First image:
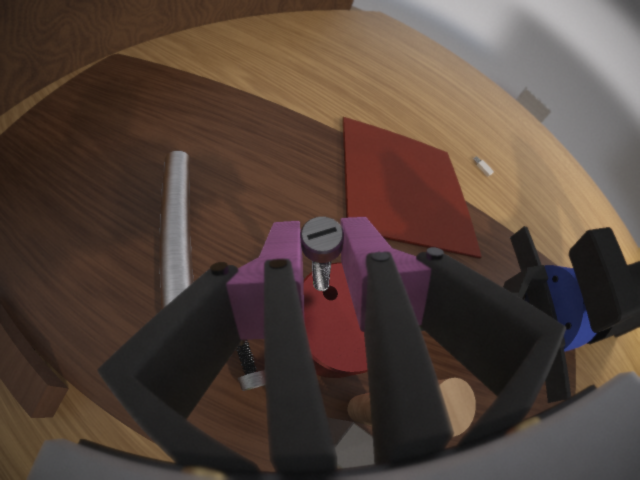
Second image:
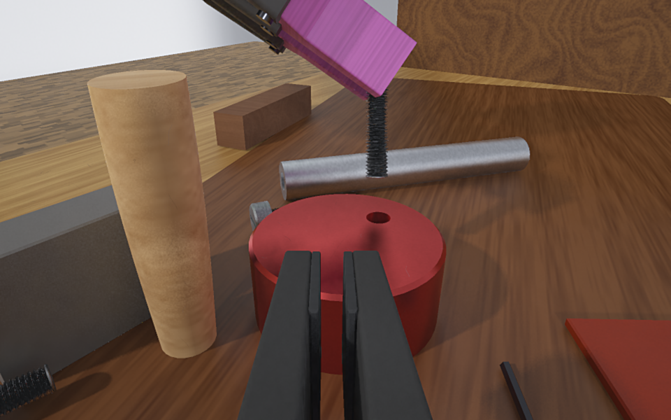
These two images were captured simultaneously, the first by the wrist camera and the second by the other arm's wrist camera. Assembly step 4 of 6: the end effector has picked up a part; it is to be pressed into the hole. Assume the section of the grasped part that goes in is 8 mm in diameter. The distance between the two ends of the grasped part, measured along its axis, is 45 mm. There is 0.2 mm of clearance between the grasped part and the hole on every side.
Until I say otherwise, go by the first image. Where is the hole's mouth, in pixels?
(330,293)

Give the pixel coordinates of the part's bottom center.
(321,283)

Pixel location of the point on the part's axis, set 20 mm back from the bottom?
(321,265)

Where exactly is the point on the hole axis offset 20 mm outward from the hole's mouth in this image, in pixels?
(343,278)

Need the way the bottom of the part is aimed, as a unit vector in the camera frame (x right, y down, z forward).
[0.00, 0.51, 0.86]

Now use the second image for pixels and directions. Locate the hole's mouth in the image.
(378,217)

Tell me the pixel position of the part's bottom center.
(376,176)

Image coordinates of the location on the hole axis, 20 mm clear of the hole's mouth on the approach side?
(381,162)

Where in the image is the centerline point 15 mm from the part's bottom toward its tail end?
(377,132)

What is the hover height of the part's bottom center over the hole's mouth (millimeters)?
11

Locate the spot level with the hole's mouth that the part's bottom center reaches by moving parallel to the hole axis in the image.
(375,206)

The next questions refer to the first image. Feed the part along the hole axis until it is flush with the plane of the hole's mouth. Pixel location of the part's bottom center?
(314,291)

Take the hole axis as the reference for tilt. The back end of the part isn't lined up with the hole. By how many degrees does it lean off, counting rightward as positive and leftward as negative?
-16°

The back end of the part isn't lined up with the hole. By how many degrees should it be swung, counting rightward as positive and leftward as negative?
+16°

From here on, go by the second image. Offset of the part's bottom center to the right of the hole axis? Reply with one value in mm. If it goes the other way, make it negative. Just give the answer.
-1

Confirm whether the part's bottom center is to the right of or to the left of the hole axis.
left
